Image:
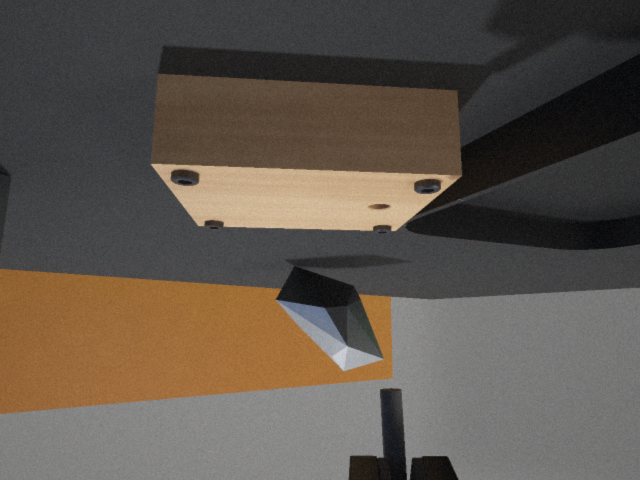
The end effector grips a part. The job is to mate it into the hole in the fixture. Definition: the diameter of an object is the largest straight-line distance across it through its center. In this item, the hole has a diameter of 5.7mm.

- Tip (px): [390, 389]
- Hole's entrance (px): [379, 207]
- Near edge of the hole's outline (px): [379, 204]
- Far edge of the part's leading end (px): [390, 388]
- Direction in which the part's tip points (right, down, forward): [-0.03, -0.98, 0.19]
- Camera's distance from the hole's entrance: 11.8 cm
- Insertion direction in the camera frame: [0.01, -0.98, 0.19]
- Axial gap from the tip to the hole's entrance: 44.9 mm
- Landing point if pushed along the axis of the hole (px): [386, 203]
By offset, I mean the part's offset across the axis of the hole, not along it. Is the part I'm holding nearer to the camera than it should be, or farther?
It's nearer than it should be.
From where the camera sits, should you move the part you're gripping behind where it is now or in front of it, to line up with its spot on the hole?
Behind
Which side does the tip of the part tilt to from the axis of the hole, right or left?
Left
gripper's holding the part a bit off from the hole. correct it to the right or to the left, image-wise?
to the left
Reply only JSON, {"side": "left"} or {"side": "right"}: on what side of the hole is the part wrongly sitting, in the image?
{"side": "right"}
